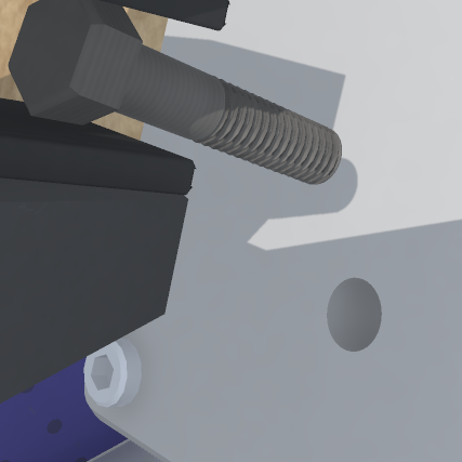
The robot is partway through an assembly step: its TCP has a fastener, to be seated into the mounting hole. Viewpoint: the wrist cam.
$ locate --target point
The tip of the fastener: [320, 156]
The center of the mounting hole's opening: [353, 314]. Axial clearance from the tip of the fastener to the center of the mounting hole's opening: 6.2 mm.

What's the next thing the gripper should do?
Swing the fastener's back end 8 degrees down in the image and 3 degrees away from the camera, pivoting on its leading end. Shift the fastener 10.4 mm down in the image and 1.3 mm away from the camera. Then slide it straight in.

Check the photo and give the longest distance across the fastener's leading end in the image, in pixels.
61 px

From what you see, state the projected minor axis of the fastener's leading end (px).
45 px

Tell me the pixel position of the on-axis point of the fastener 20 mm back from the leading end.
[56, 48]

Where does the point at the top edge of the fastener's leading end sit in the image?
[326, 126]

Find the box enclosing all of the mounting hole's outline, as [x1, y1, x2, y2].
[326, 277, 381, 351]

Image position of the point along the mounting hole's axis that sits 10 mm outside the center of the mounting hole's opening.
[245, 311]

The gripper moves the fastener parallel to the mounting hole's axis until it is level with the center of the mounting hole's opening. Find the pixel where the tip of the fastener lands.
[383, 168]

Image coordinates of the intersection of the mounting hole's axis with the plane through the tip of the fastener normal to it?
[289, 312]
